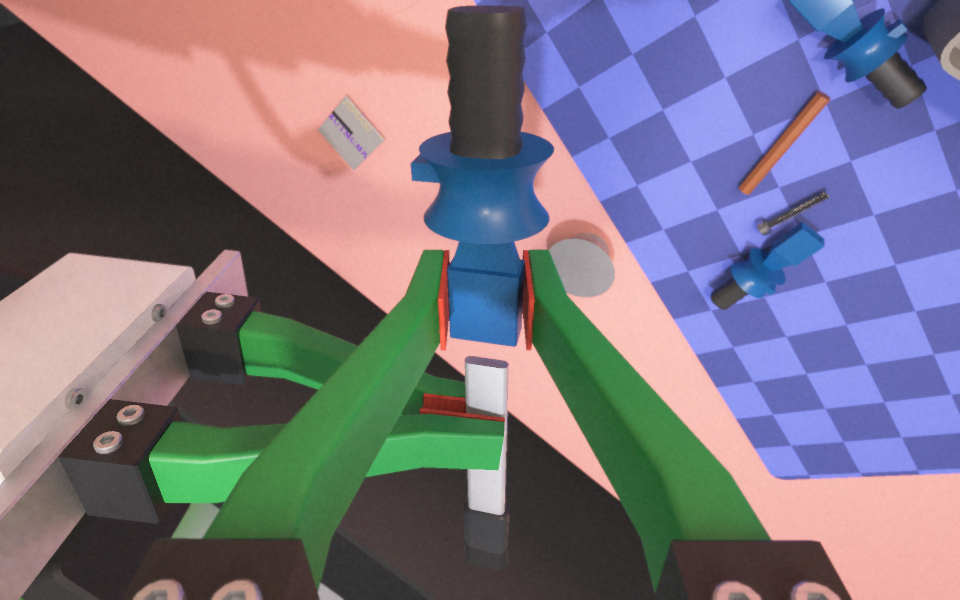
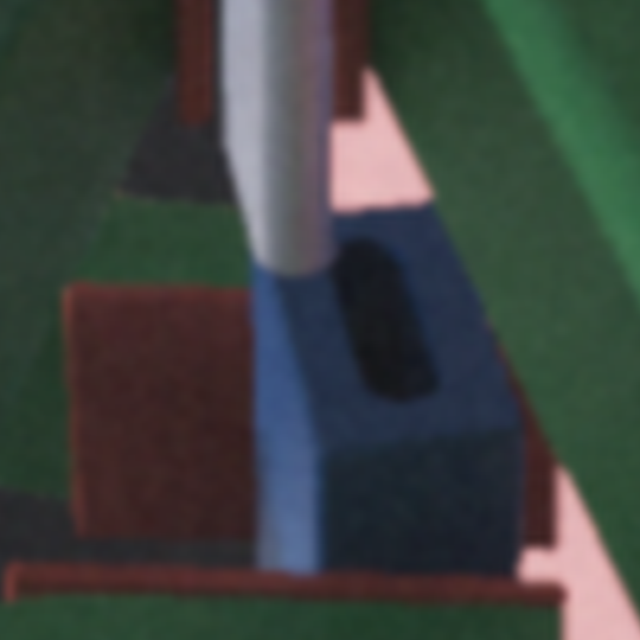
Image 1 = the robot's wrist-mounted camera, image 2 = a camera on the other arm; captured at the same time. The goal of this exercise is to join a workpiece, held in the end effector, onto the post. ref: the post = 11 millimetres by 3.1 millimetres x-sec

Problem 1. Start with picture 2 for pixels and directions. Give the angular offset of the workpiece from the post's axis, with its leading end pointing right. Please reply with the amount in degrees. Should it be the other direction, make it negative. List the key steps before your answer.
Leading end at [383, 316]
10 mm back along its center line: [383, 513]
If it were straight, that would be at [383, 513]
The difference has a component of 0.0 px left
At about 23.97 px/mm, that's 0.0 / 23.97 = 0.0 mm
Its rear end leans asin(0.0 / 10) = 0° that way
Answer: 0

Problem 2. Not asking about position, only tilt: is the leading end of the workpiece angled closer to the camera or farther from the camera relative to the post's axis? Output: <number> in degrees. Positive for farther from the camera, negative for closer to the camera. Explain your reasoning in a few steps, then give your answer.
Leading end at [383, 316]
10 mm back along its center line: [383, 513]
If it were straight, that would be at [383, 513]
The difference has a component of 0.0 px closer to the camera
At about 15.57 px/mm, that's 0.0 / 15.57 = 0.0 mm
Its rear end leans asin(0.0 / 10) = 0° that way
Answer: 0

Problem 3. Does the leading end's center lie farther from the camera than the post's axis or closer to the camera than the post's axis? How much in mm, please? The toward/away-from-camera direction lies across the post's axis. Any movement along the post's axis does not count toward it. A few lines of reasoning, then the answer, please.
Picture 2: leading end at [383, 316], post at [279, 194]
Picture 1: leading end at [486, 332], post at [486, 362]
Let g be the gap along the axis, d the offset away from picture 2's camera, and s the offset to the right in picture 2
s ≈ 4.1 mm
In picture 2 it looks 5.0 mm out along the axis: 0.83 g - 0.56 d + 0.01 s = 5.0
In picture 1 it looks -0.1 mm across the axis (right is positive): 1.0 d + 0.06 s = -0.1
Solving: g = 5.7 mm, d = -0.3 mm
Answer: closer, 0.3 mm

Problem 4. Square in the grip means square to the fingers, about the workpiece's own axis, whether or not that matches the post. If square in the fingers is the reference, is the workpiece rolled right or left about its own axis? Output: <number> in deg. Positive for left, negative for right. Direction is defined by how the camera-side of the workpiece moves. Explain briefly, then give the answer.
Across its leading end, its midline runs from [280, 327] to [485, 306]
Square in the fingers, that would run from [279, 313] to [487, 319]
So it's rolled about 13° right
Answer: -13
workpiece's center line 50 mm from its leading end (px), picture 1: [486, 126]
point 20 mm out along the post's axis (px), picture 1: [486, 292]
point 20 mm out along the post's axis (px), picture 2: [285, 588]
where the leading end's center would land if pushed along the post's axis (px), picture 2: [383, 198]
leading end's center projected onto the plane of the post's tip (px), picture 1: [486, 351]

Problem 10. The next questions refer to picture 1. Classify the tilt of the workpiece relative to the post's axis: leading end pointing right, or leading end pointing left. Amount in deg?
0°
